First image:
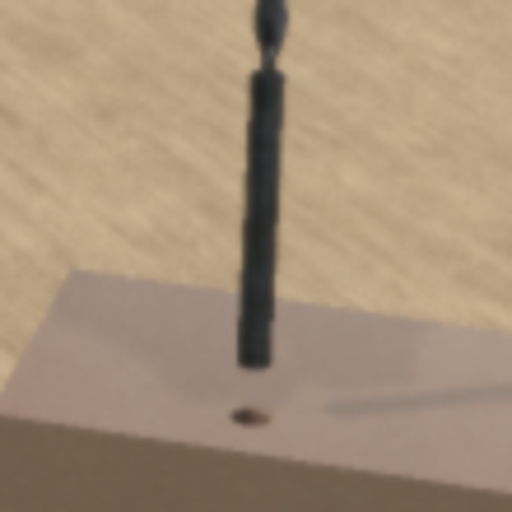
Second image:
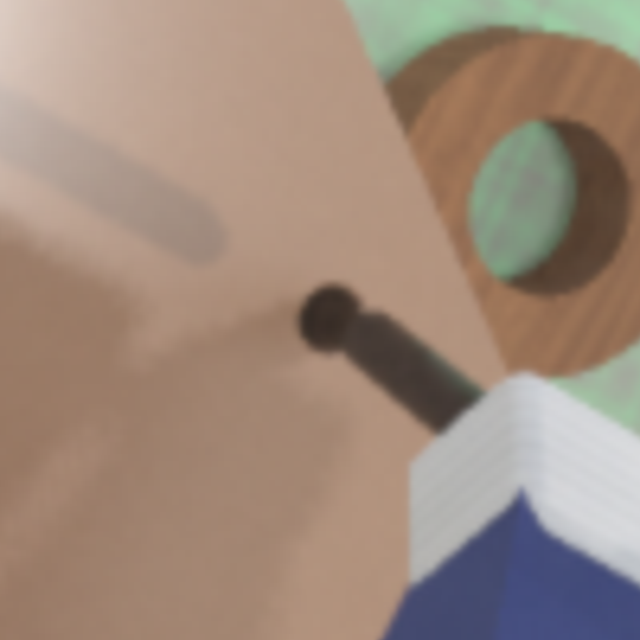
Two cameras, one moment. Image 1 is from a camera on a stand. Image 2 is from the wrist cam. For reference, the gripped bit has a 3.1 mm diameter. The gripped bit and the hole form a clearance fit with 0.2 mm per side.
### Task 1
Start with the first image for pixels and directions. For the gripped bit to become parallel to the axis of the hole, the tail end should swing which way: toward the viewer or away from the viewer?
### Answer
Toward
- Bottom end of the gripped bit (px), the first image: (253, 366)
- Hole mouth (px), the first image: (250, 417)
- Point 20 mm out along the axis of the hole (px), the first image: (272, 208)
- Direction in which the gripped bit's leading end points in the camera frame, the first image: [-0.05, 0.98, 0.18]
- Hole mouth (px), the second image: (332, 319)
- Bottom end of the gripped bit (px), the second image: (370, 339)
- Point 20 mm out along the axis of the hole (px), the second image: (502, 387)
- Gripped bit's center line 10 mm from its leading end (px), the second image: (439, 396)
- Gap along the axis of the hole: 5 mm
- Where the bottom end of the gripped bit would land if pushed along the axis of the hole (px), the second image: (332, 324)
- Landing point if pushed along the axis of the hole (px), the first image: (248, 416)

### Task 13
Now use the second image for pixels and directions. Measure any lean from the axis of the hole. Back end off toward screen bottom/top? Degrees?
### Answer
Toward screen bottom, 7°

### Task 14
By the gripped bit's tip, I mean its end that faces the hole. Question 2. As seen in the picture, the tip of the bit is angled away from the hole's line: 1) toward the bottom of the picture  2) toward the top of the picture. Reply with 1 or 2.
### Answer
2
